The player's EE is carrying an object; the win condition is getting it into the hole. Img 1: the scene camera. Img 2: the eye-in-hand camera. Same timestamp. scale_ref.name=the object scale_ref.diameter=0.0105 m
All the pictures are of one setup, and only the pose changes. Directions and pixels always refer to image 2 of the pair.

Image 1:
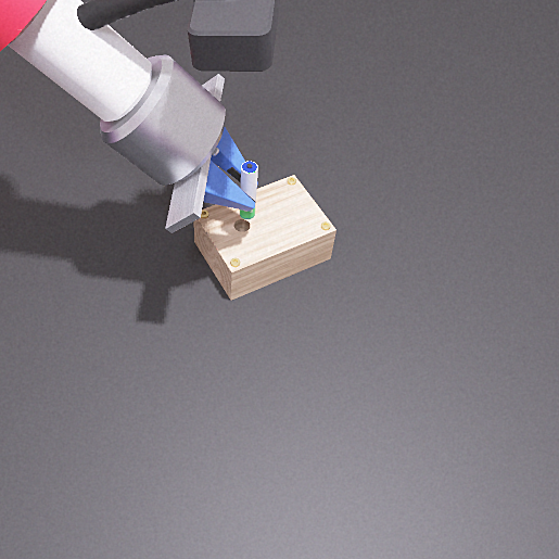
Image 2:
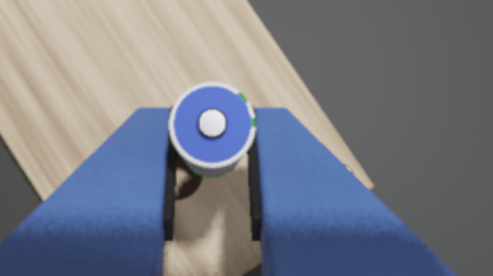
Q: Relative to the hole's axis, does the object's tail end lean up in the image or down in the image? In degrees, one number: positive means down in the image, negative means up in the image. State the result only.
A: 0
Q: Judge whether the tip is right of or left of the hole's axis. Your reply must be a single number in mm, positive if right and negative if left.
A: +7.5
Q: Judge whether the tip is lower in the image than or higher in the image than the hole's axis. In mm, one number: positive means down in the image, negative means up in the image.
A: -3.5
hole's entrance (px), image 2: [175, 172]
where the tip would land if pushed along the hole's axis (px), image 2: [212, 155]

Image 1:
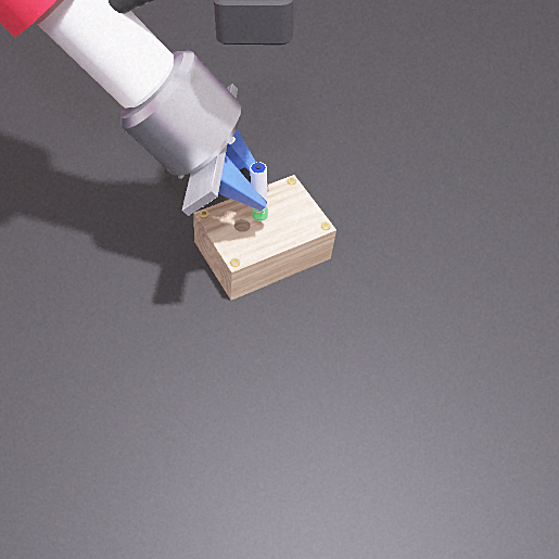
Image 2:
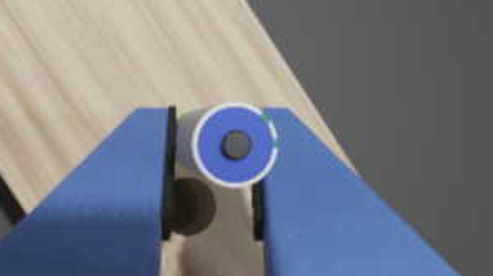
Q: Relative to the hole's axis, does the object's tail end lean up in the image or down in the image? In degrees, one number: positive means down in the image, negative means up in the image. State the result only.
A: +5
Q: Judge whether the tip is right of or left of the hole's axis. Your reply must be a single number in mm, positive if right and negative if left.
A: 0.0
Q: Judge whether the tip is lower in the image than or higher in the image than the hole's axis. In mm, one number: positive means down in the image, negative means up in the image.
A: -12.1
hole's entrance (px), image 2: [187, 206]
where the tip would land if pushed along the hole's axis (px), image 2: [187, 143]

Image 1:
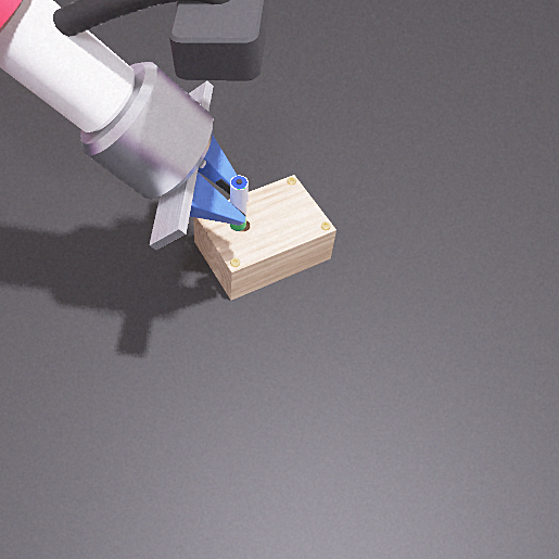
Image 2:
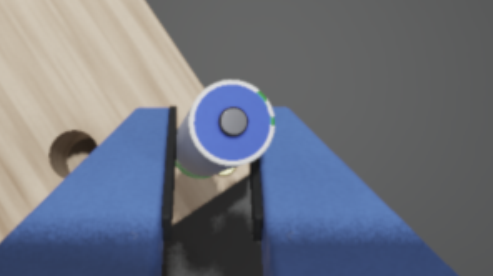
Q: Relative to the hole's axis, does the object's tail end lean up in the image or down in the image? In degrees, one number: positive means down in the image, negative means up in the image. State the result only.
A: 0
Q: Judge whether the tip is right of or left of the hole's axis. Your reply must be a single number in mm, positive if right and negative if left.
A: +28.4
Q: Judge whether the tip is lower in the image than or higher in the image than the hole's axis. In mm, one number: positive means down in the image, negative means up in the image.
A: +1.0
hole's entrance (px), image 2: [74, 155]
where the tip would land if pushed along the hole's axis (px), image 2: [202, 159]

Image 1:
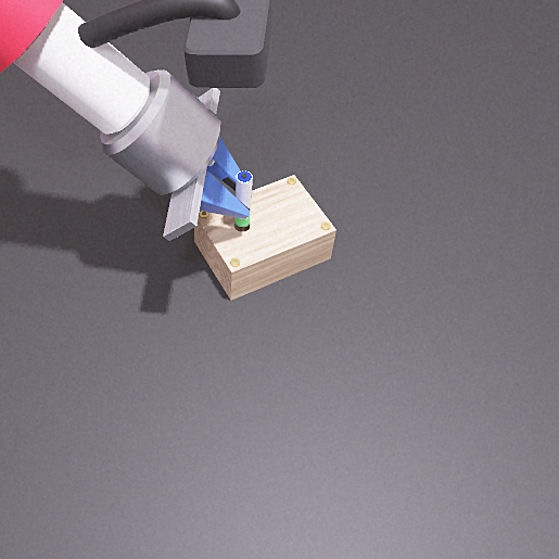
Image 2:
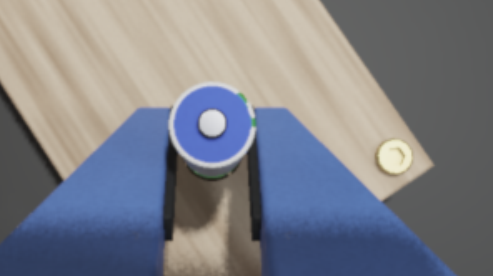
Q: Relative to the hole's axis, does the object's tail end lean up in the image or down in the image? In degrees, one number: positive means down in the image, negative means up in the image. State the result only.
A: 0
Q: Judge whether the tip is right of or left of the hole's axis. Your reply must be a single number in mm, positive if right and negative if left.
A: 0.0
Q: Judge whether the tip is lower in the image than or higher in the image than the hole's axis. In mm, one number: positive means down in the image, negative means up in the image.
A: 0.0
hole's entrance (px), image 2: [212, 150]
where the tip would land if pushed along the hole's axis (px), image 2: [212, 150]

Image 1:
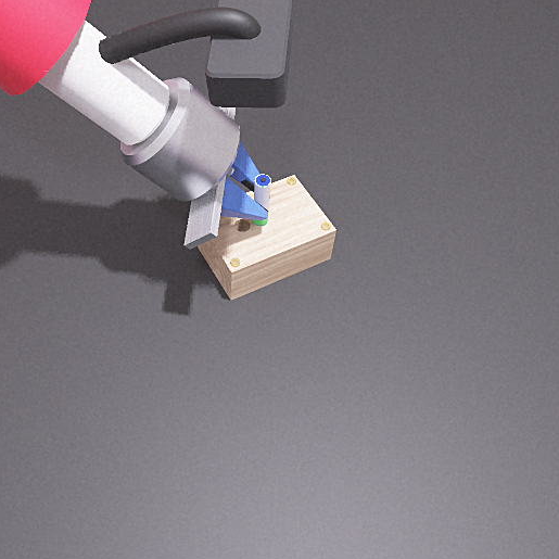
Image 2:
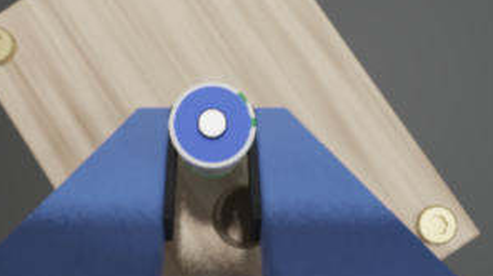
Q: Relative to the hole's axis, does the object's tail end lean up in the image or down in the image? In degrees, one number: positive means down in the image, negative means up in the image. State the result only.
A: 0
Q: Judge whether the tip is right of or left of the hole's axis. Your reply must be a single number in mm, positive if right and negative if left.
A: -5.5
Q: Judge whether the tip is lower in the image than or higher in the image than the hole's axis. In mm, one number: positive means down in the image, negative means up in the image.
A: -12.1
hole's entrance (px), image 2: [243, 216]
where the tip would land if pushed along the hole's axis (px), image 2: [212, 148]
